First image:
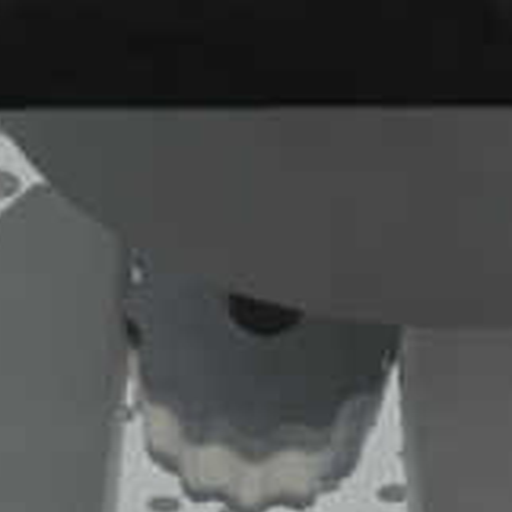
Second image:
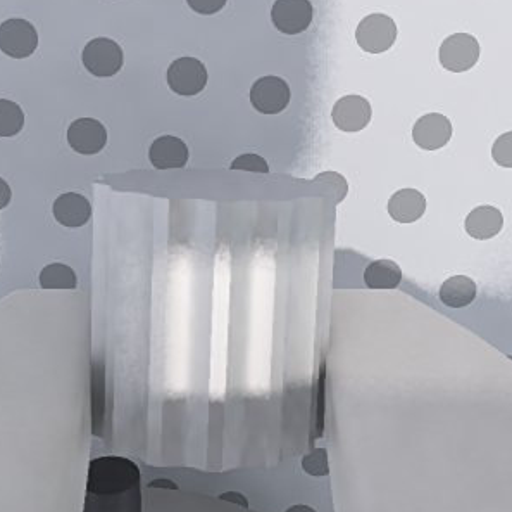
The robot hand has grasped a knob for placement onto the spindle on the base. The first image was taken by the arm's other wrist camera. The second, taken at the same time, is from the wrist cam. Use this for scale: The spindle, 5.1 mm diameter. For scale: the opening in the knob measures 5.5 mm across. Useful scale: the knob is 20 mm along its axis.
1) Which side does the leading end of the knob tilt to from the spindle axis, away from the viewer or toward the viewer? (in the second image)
toward
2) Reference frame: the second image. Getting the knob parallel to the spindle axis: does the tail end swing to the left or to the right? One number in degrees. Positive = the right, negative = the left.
-4
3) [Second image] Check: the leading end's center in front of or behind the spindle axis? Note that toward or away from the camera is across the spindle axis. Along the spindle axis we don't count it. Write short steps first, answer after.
The second image: leading end at (205, 428), spindle at (109, 474)
The first image: leading end at (266, 298), spindle at (387, 281)
Let g be the gap along the axis, d the offset away from the second image's camera, and s the offset to the right in the second image
s ≈ 8.1 mm
In the second image it looks 3.2 mm out along the axis: 0.79 g + 0.61 d - 0.03 s = 3.2
In the first image it looks 1.8 mm out along the axis: 0.63 g - 0.78 d + 0.04 s = 1.8
Solving: g = 3.6 mm, d = 1.0 mm
So: behind
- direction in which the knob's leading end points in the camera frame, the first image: [0.04, -0.52, -0.85]
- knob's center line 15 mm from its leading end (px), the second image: (212, 249)
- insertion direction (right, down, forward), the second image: [0.01, 0.89, 0.46]
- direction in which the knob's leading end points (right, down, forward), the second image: [-0.04, 0.98, 0.19]
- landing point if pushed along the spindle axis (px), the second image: (206, 463)
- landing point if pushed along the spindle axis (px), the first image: (265, 265)
